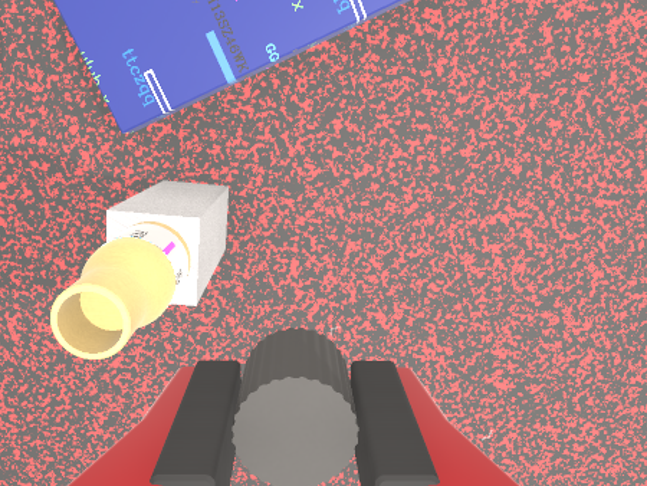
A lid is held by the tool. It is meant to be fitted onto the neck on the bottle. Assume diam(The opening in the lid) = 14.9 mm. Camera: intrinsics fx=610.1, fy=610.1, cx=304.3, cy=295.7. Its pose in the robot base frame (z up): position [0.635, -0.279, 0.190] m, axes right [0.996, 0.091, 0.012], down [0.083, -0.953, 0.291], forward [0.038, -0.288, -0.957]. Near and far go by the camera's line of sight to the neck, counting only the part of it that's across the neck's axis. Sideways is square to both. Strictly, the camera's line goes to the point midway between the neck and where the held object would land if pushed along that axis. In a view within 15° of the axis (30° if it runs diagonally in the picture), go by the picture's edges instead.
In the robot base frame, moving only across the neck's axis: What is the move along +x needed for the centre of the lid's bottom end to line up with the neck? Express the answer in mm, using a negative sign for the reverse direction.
-37
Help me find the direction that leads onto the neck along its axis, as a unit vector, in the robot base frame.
[0.00, 0.00, -1.00]
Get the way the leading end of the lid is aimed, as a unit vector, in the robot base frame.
[0.00, 0.00, -1.00]
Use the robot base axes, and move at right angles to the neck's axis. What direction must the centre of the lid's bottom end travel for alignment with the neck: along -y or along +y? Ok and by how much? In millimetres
7 mm +y
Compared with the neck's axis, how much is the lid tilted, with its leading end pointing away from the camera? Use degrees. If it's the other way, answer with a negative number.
0
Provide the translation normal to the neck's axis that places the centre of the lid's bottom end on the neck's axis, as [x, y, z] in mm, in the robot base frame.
[-37.2, 7.0, 0.0]
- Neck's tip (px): [90, 323]
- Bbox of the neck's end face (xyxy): [49, 284, 130, 360]
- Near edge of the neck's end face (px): [103, 287]
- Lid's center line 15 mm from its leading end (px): [295, 415]
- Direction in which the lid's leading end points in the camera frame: [-0.01, -0.29, 0.96]
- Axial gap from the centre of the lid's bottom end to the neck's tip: 0 mm
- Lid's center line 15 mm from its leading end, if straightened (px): [295, 415]
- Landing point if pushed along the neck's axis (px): [295, 376]
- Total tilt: 0 deg
